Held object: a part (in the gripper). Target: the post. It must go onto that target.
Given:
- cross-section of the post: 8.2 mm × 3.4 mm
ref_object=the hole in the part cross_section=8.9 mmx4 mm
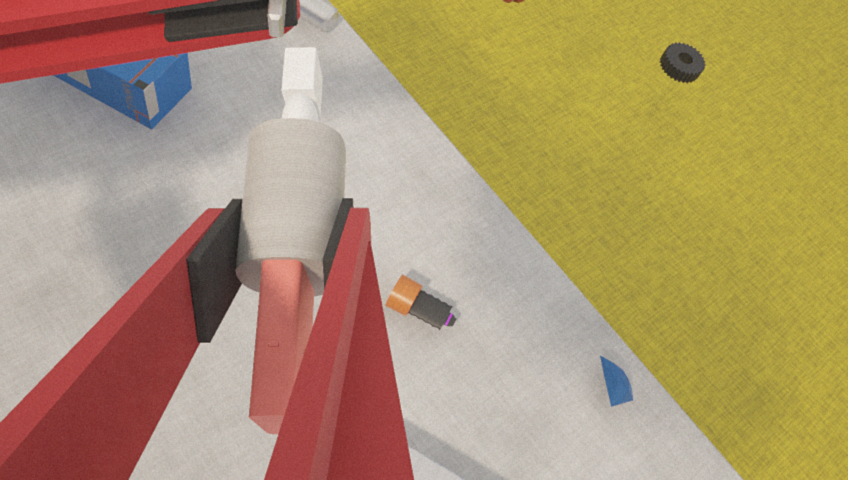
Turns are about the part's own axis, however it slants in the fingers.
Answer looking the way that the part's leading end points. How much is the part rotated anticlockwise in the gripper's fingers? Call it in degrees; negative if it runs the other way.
0.0

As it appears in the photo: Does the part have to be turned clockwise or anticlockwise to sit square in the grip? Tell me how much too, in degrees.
0.0 degrees
